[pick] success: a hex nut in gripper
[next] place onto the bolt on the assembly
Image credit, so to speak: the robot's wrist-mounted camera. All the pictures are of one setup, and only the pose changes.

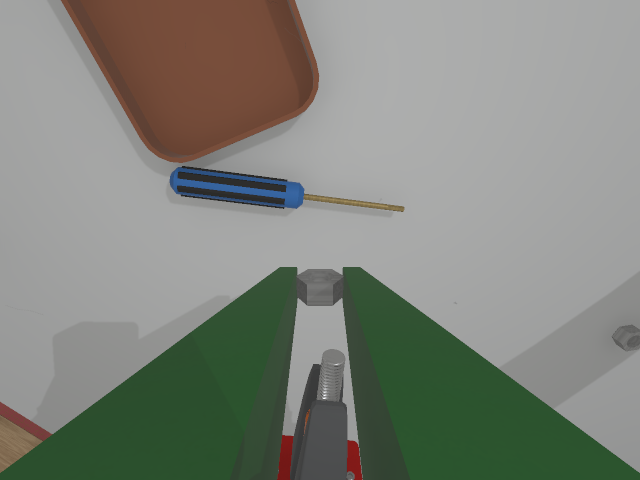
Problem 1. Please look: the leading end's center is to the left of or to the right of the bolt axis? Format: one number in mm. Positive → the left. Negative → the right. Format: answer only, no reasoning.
9
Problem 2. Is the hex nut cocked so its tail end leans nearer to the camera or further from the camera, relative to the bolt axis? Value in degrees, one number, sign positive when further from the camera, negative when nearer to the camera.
4
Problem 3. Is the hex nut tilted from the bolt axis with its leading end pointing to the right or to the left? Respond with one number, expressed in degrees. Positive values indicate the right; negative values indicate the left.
6
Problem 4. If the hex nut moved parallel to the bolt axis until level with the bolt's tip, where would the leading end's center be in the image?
[313, 354]

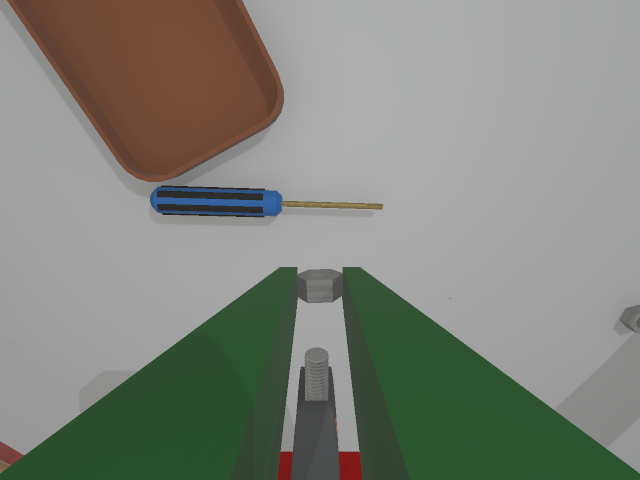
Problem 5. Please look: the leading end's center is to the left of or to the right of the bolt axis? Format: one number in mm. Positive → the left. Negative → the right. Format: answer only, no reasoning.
-2
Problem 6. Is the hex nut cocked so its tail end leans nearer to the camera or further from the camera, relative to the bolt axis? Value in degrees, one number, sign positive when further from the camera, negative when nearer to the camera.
7
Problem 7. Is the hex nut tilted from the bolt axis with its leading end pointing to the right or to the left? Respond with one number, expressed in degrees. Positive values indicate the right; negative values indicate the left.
2
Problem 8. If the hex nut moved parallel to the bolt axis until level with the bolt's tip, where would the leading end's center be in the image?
[320, 354]
